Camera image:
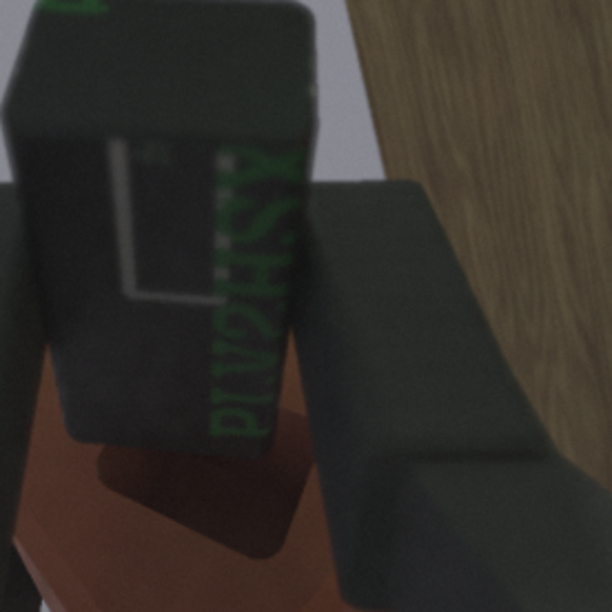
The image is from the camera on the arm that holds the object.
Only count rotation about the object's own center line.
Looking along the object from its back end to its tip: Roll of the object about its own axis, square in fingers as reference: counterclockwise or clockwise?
Clockwise
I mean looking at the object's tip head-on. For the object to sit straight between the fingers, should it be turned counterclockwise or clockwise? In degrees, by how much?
5.9° clockwise
